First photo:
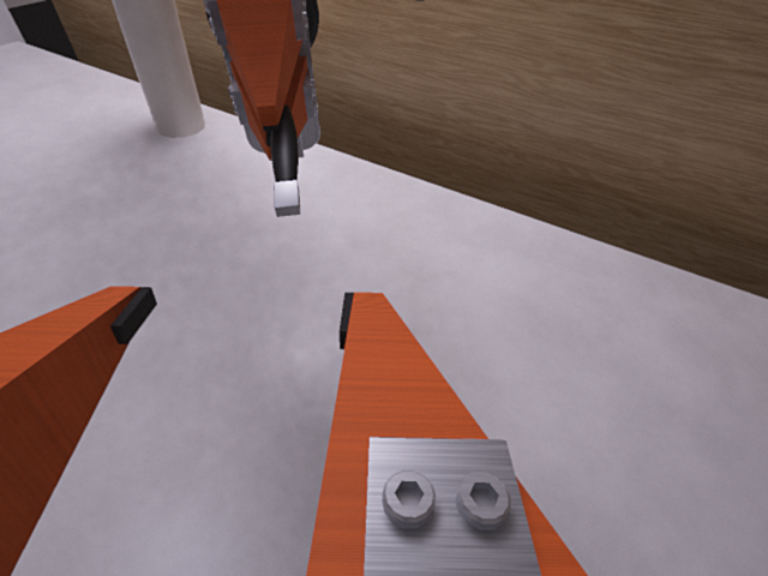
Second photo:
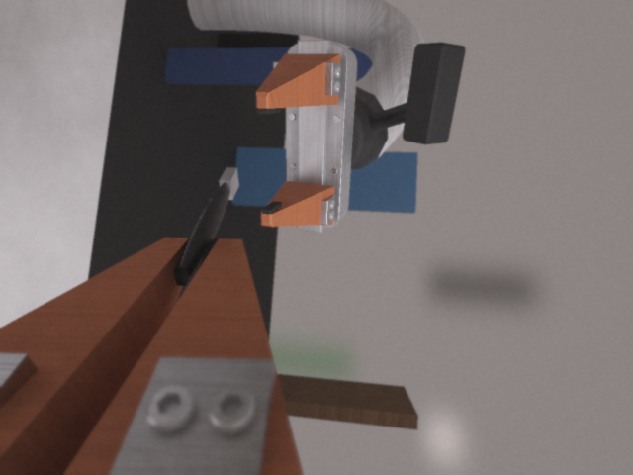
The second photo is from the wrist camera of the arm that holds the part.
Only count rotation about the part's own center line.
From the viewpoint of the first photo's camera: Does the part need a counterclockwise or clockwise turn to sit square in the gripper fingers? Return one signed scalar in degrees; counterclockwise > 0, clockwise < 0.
0
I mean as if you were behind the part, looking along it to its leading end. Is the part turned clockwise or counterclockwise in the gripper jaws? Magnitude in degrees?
0°
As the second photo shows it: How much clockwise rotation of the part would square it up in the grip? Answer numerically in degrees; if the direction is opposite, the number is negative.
0
